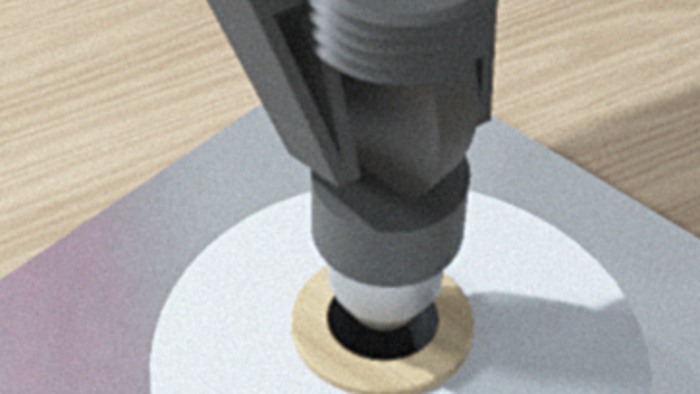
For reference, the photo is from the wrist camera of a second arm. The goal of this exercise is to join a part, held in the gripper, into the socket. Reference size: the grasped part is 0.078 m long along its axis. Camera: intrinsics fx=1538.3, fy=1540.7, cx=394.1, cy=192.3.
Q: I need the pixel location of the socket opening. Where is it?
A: (382, 317)
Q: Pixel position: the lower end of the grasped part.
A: (383, 303)
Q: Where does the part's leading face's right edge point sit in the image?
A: (415, 305)
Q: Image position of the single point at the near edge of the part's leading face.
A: (382, 329)
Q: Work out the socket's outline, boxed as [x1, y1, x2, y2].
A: [326, 275, 439, 361]
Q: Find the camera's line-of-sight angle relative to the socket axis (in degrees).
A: 40.7
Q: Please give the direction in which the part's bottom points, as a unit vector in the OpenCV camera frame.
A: [-0.04, 0.67, 0.75]
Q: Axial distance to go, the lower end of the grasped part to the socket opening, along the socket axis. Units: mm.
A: 3.6 mm
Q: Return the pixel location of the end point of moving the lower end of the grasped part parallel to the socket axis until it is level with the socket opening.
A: (383, 317)
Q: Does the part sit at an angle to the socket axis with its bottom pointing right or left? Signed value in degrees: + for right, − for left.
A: +0.5
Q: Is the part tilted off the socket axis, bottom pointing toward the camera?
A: no
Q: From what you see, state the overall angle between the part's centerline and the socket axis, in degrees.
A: 3.6
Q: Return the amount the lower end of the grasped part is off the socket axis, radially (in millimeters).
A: 0.1
